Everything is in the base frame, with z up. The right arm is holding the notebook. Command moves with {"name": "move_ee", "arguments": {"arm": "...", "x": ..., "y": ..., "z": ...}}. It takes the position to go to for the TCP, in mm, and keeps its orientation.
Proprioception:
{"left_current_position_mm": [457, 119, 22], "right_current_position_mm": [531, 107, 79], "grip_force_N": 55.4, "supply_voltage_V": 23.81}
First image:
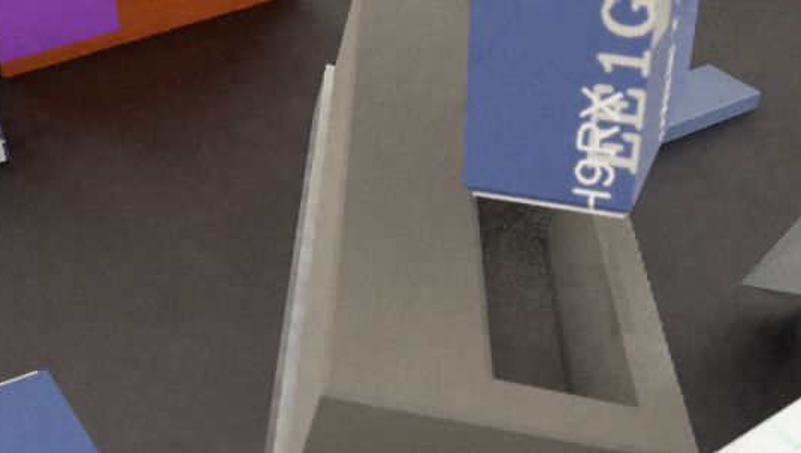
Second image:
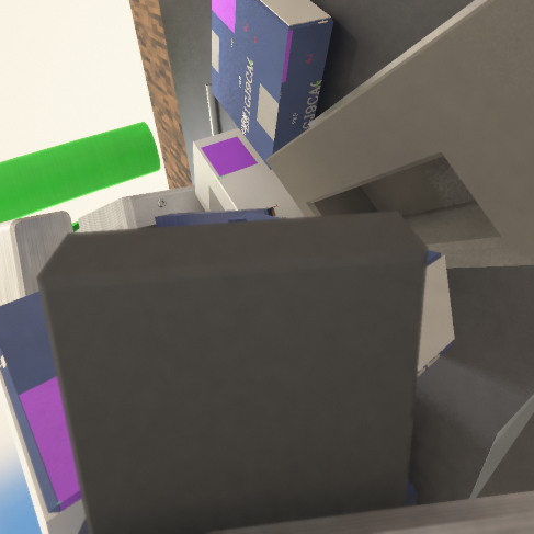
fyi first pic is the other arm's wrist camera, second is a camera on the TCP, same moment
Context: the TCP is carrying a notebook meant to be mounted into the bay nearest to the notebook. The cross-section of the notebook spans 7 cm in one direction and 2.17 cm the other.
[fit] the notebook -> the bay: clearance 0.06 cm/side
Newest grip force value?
55.4 N
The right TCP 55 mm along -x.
{"name": "move_ee", "arguments": {"arm": "right", "x": 476, "y": 107, "z": 79}}
